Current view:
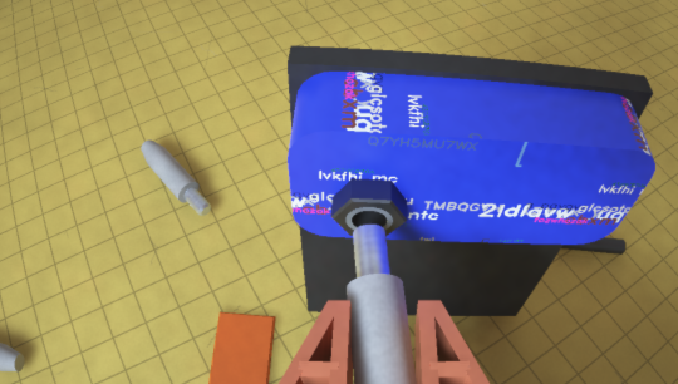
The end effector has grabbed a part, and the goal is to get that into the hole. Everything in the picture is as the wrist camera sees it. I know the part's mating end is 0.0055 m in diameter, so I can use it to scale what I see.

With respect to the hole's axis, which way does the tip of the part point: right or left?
Left
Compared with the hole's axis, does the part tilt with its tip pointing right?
No
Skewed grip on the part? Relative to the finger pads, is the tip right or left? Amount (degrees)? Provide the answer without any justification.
Left, 6°
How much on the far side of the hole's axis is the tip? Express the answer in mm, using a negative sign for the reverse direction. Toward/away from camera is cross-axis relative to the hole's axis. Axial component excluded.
0.0
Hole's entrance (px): (369, 220)
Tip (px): (368, 229)
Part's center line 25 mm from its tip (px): (383, 369)
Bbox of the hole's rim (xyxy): [351, 210, 387, 230]
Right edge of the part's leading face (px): (379, 228)
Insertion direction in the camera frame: [0.00, -0.79, 0.61]
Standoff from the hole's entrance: 1.8 mm
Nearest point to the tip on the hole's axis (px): (369, 229)
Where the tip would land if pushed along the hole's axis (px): (368, 220)
